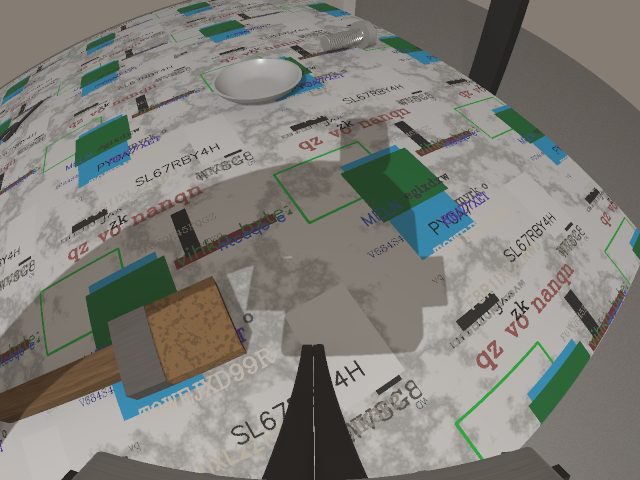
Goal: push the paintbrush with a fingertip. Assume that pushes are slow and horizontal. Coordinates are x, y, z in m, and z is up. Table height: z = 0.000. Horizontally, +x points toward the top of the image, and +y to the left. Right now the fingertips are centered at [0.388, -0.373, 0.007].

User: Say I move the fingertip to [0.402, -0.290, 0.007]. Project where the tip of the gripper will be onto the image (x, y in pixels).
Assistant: [167, 319]

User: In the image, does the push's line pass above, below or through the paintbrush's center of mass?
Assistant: Above it

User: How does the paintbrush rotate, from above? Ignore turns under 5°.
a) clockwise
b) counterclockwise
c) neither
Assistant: b
